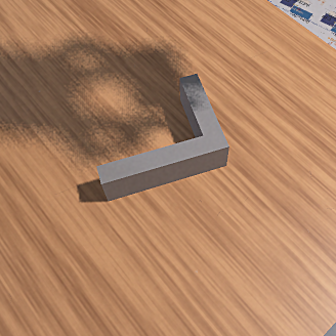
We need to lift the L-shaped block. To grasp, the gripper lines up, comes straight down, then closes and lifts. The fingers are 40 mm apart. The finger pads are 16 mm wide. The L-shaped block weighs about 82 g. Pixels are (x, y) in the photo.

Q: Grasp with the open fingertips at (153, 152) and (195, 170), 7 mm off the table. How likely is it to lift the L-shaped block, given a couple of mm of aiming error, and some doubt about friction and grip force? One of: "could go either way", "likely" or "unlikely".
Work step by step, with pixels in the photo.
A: Way in: a finger hits the L-shaped block at (201, 148).
Answer: unlikely
